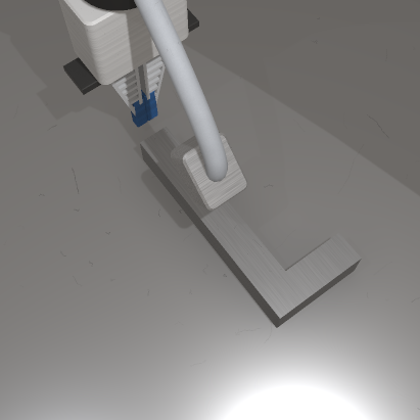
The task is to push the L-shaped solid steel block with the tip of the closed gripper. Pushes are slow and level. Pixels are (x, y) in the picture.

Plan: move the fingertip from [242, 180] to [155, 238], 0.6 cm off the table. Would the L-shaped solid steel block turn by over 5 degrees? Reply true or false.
true
